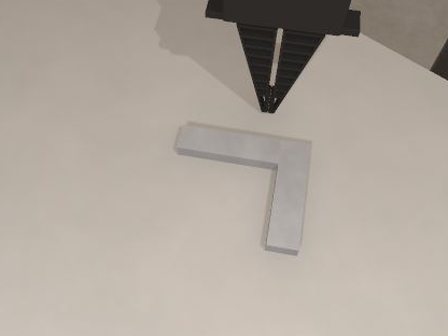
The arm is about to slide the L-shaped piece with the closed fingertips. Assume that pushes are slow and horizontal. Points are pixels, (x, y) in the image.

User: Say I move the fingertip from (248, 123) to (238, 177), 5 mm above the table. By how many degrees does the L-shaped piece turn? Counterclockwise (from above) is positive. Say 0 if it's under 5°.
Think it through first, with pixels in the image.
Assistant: In the image, it goes mostly down.
The center of mass is at (260, 171).
The push's line passes left of the center of mass.
Pushing down, left of the center of mass, turns it counterclockwise.
Answer: 18
